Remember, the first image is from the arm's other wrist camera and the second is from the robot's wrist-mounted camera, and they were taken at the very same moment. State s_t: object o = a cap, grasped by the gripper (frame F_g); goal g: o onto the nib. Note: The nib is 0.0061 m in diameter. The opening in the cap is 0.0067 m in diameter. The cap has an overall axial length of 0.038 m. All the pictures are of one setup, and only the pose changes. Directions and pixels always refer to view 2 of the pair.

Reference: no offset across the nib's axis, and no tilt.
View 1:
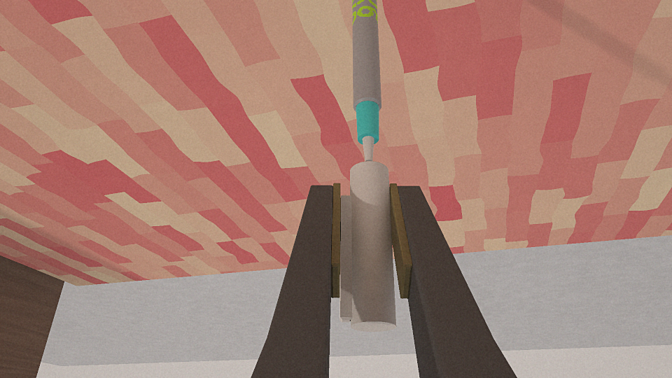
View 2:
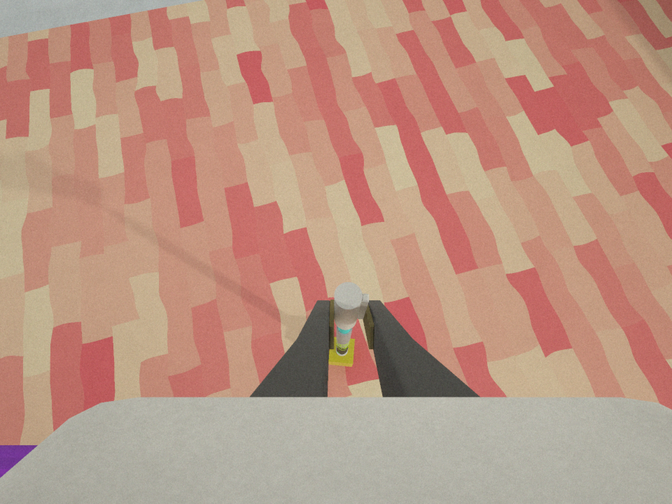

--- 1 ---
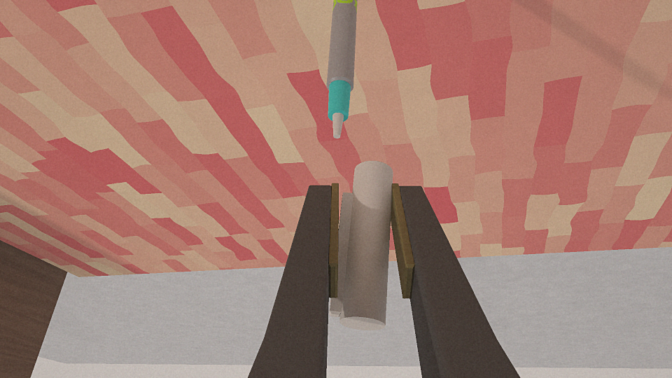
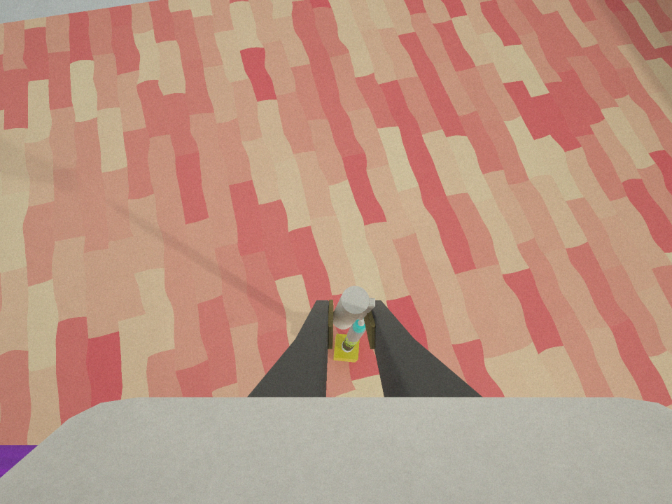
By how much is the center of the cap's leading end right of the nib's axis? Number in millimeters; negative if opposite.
-9.7

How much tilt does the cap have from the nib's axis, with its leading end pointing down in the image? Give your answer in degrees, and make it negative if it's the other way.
-1

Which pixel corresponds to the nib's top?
(362,320)

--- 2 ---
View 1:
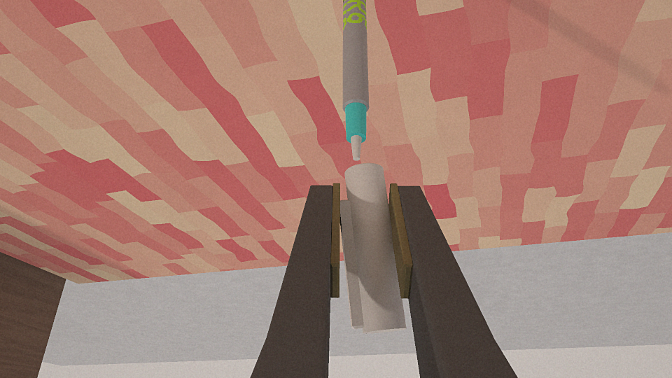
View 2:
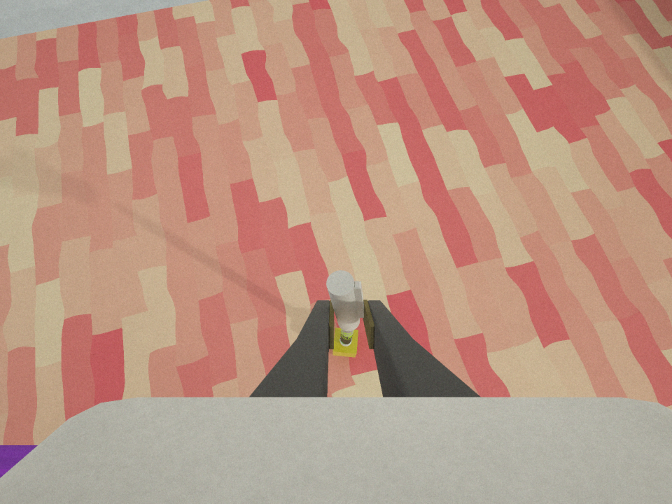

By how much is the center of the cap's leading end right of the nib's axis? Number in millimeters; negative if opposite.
-1.5

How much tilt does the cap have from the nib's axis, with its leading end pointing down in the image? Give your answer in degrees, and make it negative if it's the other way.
8

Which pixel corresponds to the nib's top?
(351,306)

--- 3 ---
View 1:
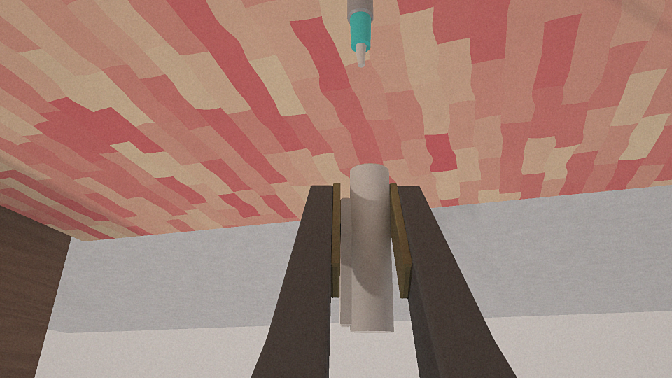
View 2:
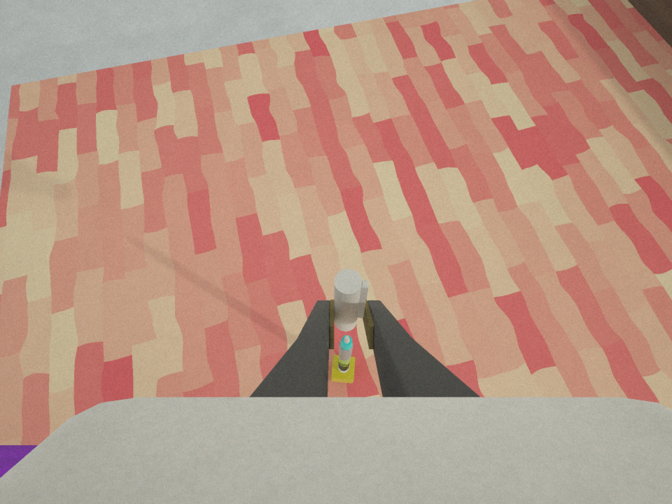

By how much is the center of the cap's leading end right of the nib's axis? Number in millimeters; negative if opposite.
-1.5

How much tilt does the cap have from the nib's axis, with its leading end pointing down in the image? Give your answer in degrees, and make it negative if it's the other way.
6

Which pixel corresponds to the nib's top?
(347,337)
